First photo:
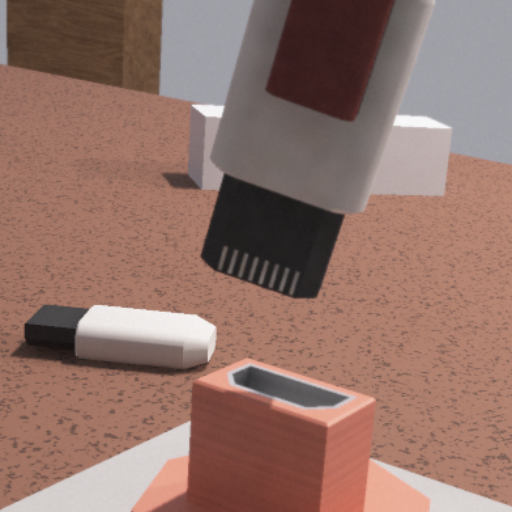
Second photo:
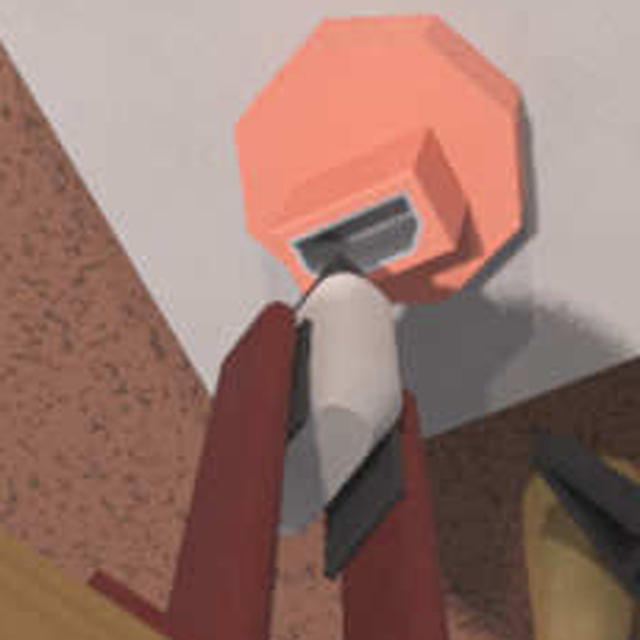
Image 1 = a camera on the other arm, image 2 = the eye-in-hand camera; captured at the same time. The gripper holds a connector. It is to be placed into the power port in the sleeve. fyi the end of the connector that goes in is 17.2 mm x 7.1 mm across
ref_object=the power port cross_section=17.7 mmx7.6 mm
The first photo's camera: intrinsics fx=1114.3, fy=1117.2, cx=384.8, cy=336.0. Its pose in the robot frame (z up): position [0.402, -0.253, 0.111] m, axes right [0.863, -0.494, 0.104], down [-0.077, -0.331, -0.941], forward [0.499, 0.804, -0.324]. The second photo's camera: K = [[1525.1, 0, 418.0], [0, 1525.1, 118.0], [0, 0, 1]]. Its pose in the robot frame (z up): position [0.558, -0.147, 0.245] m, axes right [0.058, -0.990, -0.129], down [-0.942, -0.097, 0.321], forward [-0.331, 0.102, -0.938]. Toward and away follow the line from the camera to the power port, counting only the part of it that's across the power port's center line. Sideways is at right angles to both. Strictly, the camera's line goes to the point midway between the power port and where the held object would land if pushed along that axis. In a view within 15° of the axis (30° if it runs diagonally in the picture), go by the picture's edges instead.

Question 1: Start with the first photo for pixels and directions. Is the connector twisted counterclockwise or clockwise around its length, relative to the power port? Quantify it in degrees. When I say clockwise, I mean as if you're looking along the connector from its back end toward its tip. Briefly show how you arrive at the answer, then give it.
Across its tip, its midline runs from (200, 256) to (316, 297)
Matched to the power port, that would run from (212, 251) to (307, 304)
So it's rolled about 25° counterclockwise
So: 25° counterclockwise
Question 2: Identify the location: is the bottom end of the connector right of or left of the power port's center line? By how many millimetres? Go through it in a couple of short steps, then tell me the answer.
Tip at (259, 277), power port at (284, 388)
Gap along the axis ≈ 16.2 mm
Pushed straight in, it lands at (251, 384)
Its miss has a component of 33.3 px left
Scale that way ≈ 6.93 px/mm
Offset = 33.3 / 6.93 = 4.8 mm
So: 4.8 mm left
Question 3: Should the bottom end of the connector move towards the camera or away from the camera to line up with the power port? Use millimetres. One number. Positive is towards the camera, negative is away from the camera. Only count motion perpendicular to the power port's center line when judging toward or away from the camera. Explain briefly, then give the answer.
The first photo: tip at (259, 277), power port at (284, 388)
The second photo: tip at (319, 317), power port at (360, 242)
Let g be the gap along the axis, d the offset away from the first photo's camera, and s the offset to the right in the first photo
s ≈ -4.8 mm
In the first photo it looks 15.2 mm out along the axis: 0.93 g + 0.37 d + 0.01 s = 15.2
In the second photo it looks -1.2 mm across the axis (right is positive): -0.99 d + 0.14 s = -1.2
Solving: g = 16.2 mm, d = 0.5 mm
So: 0.5
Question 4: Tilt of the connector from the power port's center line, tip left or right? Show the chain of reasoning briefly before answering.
Tip at (259, 277)
20 mm back along its center line: (300, 143)
If it were straight, that would be at (269, 134)
The difference has a component of 32.2 px right
At about 7.5 px/mm, that's 32.2 / 7.5 = 4.3 mm
Its back end leans asin(4.3 / 20) = 12° that way, so its tip points left
So: left
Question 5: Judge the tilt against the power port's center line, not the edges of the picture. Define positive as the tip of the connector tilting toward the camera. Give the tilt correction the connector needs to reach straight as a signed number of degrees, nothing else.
5
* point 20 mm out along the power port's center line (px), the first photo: (295, 255)
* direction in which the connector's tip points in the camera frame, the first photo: [-0.32, 0.87, 0.37]
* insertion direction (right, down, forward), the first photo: [-0.10, 0.94, 0.32]
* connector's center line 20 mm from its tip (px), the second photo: (317, 369)
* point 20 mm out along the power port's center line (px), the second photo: (335, 303)
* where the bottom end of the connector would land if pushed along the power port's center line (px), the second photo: (341, 266)
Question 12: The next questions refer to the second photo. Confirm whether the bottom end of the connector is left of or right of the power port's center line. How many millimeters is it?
1.2 mm left
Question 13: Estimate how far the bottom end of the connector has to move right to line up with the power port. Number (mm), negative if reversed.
1.2
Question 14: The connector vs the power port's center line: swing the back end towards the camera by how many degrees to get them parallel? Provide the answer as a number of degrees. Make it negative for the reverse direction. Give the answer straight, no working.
-12
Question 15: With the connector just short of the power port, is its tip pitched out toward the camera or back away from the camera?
Back away from the camera
